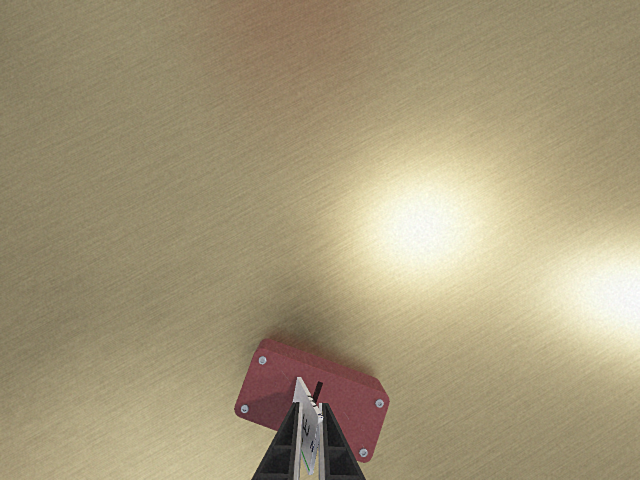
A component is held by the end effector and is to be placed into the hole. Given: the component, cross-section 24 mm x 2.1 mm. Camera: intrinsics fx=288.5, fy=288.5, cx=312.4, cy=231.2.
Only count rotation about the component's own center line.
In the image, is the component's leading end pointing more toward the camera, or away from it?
away

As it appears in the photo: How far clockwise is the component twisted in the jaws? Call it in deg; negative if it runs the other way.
+10

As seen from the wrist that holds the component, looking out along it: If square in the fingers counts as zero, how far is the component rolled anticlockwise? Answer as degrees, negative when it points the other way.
-10
